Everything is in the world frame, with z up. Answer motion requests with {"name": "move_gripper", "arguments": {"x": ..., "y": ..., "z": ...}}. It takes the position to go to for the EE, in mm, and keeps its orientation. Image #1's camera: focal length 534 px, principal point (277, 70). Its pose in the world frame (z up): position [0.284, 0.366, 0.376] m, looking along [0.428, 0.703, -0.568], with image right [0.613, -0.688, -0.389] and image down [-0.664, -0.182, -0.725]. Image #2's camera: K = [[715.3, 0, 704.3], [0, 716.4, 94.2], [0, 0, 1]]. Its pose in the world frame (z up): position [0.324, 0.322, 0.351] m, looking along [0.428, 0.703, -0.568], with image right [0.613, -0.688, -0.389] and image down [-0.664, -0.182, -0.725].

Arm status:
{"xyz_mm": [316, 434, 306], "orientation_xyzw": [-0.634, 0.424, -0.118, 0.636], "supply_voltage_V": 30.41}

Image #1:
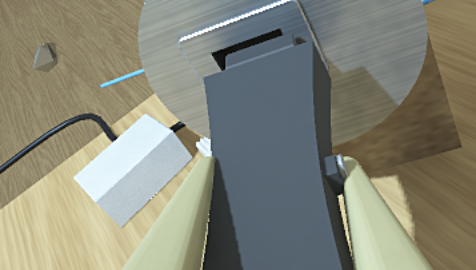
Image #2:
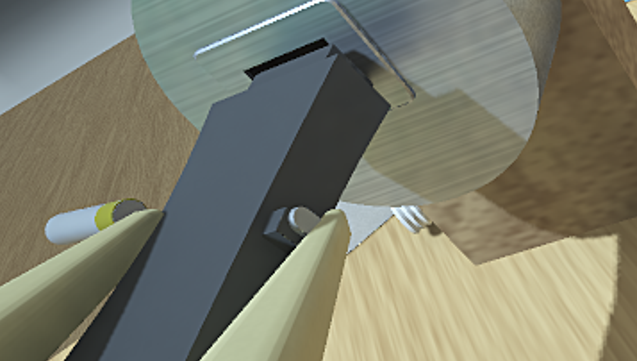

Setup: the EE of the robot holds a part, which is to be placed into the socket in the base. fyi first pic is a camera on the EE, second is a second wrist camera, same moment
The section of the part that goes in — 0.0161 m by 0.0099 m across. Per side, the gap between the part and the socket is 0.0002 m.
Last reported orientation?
[-0.634, 0.424, -0.118, 0.636]
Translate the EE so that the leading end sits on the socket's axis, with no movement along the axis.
{"name": "move_gripper", "arguments": {"x": 314, "y": 436, "z": 306}}
